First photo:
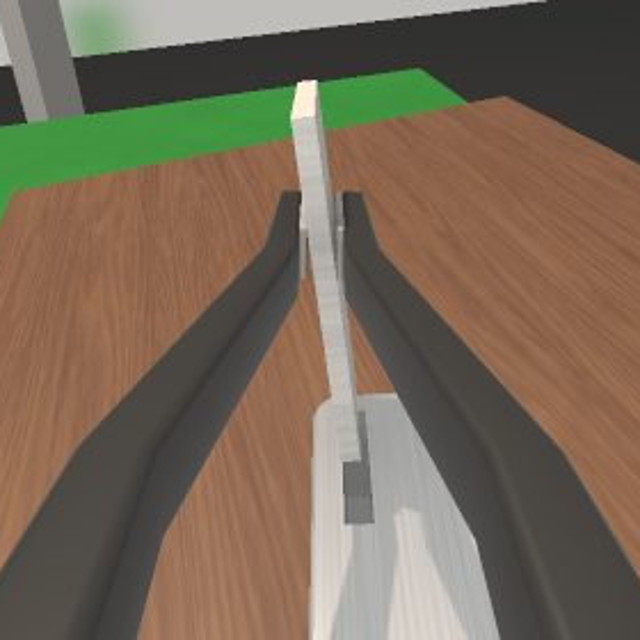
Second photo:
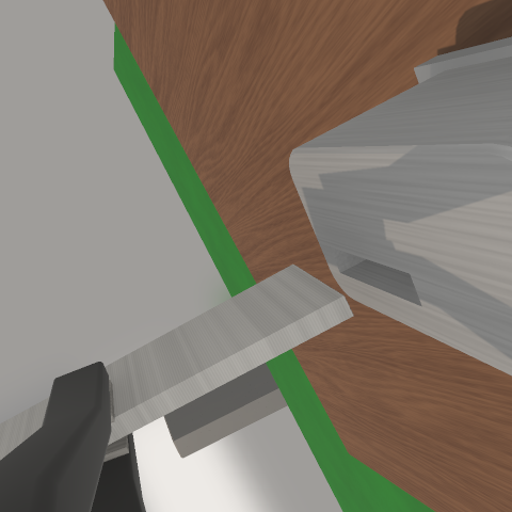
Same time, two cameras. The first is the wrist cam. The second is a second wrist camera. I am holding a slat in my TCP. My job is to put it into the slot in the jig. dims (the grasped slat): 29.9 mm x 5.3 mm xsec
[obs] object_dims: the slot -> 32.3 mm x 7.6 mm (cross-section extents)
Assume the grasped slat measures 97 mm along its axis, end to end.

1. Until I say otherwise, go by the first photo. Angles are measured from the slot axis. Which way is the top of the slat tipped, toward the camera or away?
away
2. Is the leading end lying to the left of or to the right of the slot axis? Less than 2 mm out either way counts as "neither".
neither
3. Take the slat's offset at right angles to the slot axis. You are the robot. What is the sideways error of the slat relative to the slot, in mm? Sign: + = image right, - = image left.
-1.1 mm
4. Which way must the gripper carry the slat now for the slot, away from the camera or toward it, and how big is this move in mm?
Toward the camera, 8.1 mm.
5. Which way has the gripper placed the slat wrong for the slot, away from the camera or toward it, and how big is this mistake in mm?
Away from the camera, 8.1 mm.
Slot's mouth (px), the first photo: [355, 462]
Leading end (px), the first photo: [348, 414]
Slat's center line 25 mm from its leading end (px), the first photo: [338, 342]
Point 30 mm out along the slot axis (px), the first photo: [350, 381]
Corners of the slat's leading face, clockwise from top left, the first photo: [338, 375], [355, 373], [360, 460], [341, 462]
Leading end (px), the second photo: [320, 287]
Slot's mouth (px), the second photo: [370, 273]
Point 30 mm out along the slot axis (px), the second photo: [250, 334]
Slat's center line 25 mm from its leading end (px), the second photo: [228, 336]
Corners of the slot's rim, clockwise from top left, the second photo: [329, 246], [409, 273], [422, 306], [340, 272]
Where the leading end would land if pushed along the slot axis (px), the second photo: [353, 270]
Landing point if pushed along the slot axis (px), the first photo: [350, 435]
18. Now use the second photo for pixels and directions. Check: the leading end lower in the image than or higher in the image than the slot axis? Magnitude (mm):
2.3 mm higher
